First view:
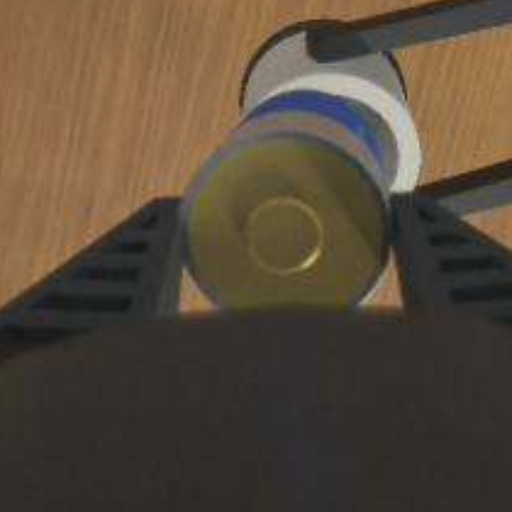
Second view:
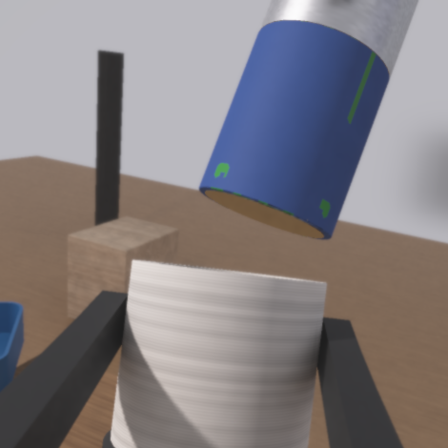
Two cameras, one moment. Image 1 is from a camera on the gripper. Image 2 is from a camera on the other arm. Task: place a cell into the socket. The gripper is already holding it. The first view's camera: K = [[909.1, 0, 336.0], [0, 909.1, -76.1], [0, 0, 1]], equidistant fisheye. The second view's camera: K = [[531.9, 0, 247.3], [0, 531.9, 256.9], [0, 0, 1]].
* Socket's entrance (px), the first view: (328, 161)
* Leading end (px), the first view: (305, 163)
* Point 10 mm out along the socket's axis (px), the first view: (329, 178)
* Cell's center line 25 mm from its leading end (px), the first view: (298, 186)
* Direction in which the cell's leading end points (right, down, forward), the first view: [0.02, 0.08, 1.00]
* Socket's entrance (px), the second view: (230, 271)
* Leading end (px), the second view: (264, 215)
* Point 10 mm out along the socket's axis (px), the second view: (235, 227)
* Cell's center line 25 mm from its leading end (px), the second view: (300, 117)
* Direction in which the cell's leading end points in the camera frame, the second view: [-0.35, 0.93, -0.05]
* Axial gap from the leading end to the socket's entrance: 14 mm
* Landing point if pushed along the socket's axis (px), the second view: (256, 274)
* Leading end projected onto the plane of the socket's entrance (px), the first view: (304, 139)
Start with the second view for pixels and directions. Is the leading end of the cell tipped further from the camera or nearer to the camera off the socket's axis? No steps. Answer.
Nearer
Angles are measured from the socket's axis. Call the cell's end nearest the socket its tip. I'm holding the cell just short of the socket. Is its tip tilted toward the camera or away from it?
Toward the camera.
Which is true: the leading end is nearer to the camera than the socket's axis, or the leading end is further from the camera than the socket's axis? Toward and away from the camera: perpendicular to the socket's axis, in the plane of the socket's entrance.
Further
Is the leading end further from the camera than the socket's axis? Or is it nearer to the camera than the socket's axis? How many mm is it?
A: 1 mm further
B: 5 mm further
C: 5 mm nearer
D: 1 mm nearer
B
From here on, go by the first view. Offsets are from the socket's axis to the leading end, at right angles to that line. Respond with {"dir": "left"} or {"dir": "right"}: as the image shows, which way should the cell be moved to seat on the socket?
{"dir": "right"}
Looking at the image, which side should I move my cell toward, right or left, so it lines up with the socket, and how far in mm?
Right, 5 mm
